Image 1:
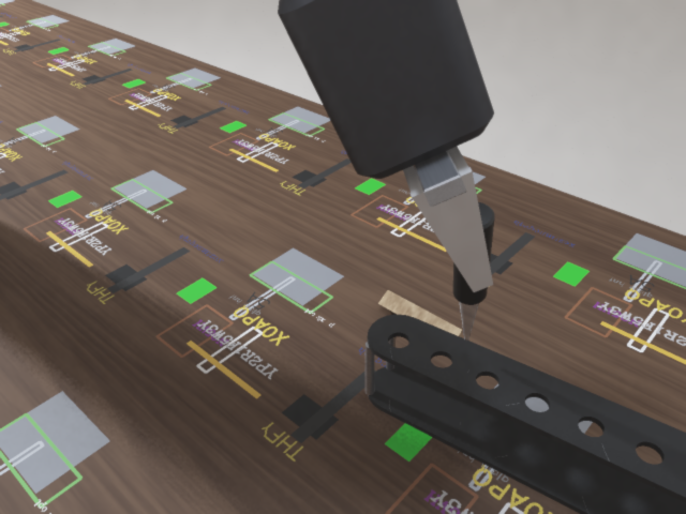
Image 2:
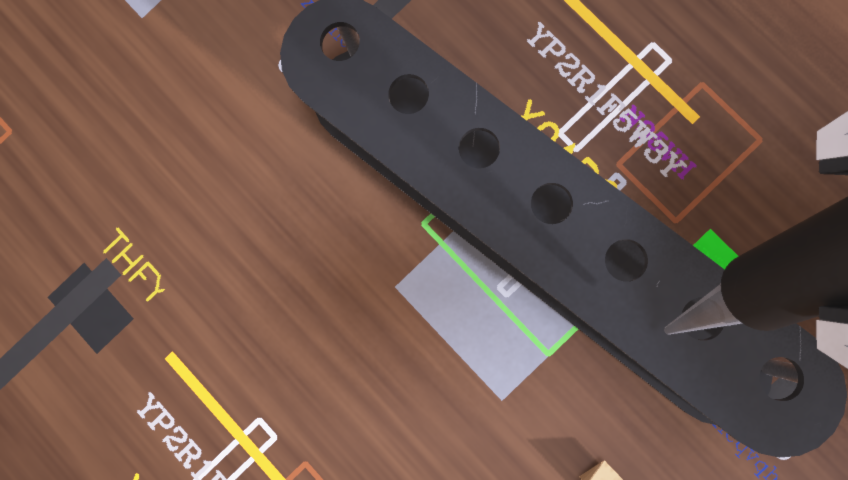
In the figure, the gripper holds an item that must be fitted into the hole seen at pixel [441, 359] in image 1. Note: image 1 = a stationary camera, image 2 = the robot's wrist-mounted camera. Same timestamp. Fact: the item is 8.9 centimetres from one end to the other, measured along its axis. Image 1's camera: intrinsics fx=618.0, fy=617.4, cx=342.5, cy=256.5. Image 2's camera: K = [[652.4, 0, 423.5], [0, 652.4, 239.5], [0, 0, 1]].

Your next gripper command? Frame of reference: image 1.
Swing the item's back end 2 degrees right and 15 degrees away from the camera, pivoting on its tip. Shift the item 10.6 mm left and 5.7 mm toward the camera. Then slide it straight in.
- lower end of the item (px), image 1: (466, 339)
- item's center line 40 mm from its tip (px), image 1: (469, 291)
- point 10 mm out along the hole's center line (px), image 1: (443, 344)
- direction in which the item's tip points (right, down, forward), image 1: [0.12, 0.62, 0.77]
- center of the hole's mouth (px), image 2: (702, 318)
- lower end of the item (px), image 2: (668, 330)
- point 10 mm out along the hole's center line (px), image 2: (718, 320)
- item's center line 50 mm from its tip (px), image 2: (792, 277)
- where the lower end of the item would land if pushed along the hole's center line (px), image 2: (655, 327)
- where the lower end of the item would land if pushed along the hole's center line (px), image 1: (464, 354)

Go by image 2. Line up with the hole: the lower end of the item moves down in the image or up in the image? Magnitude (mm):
up, 4.0 mm
